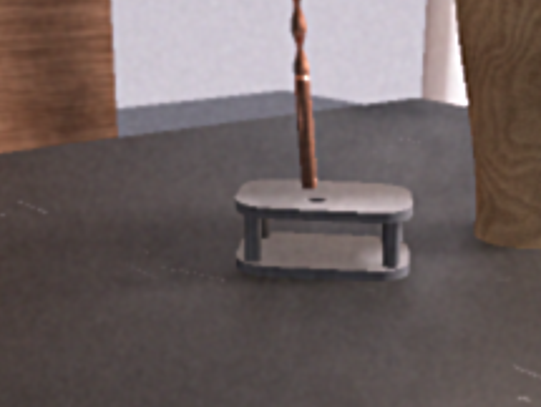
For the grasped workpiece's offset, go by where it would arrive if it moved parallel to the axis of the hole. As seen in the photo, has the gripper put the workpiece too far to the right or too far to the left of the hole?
It has put it too far to the left.
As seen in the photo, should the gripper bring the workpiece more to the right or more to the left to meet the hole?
It should bring it more to the right.
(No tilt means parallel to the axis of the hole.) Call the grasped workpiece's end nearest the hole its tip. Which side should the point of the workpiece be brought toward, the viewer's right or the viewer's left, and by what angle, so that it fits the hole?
The viewer's left, 5°
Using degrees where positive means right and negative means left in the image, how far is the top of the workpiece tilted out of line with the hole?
-5°
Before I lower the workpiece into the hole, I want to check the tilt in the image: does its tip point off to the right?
Yes
